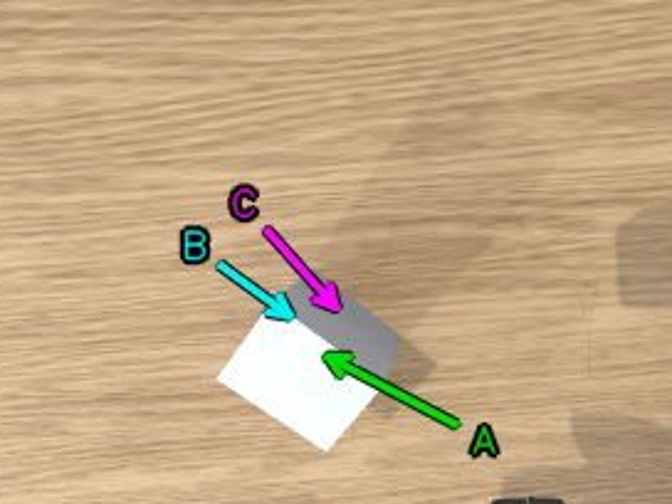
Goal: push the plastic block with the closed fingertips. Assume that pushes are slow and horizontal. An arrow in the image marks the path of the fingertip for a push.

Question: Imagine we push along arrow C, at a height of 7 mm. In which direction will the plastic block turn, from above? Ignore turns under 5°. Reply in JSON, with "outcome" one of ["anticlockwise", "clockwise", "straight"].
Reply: {"outcome": "clockwise"}
